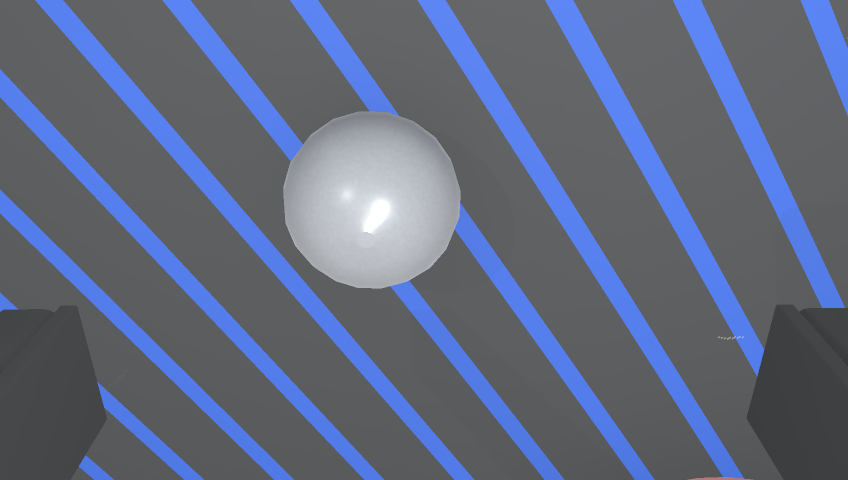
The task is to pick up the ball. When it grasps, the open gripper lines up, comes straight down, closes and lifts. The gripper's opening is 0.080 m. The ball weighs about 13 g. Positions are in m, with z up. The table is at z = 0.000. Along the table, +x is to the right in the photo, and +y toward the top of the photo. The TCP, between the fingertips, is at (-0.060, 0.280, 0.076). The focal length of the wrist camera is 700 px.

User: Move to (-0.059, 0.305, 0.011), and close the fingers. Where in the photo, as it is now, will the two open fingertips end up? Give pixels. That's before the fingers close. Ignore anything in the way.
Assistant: (216, 42) and (642, 40)

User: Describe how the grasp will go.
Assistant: The fingers miss it, and close on air.
